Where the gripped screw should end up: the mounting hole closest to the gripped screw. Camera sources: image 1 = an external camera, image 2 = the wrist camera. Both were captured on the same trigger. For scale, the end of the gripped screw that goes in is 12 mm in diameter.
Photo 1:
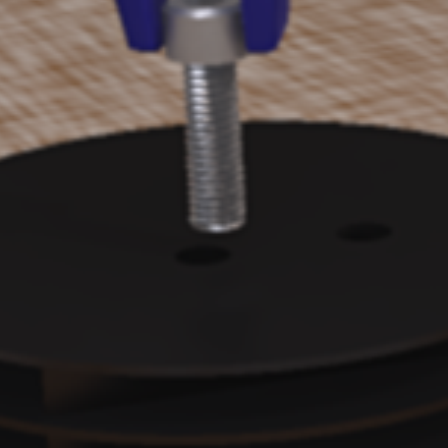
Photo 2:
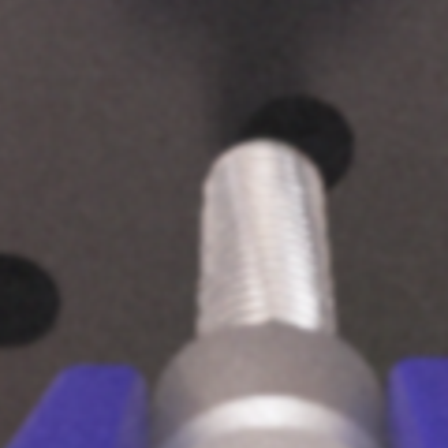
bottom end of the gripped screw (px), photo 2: (263, 192)
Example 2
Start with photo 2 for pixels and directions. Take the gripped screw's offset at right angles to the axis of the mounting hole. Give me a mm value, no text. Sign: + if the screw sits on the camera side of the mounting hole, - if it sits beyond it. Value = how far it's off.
-1.2
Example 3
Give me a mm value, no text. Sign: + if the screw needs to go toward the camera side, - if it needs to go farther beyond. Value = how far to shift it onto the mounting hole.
1.2
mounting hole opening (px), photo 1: (202, 255)
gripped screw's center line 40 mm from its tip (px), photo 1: (208, 43)
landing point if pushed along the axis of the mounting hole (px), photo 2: (262, 159)
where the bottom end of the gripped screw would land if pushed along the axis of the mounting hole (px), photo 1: (220, 254)
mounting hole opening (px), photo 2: (296, 148)
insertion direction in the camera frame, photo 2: [-0.03, -0.43, 0.90]
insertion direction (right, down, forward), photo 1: [0.08, 0.95, 0.29]
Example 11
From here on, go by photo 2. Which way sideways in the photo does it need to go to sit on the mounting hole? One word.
right
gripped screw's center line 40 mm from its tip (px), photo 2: (268, 434)
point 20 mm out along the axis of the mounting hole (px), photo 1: (197, 167)
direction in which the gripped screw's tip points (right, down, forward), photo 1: [0.08, 0.95, 0.29]
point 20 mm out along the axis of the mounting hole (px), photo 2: (303, 244)
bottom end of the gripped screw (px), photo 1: (218, 222)
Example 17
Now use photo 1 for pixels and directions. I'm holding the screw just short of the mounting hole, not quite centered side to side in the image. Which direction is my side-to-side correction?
Leftward.
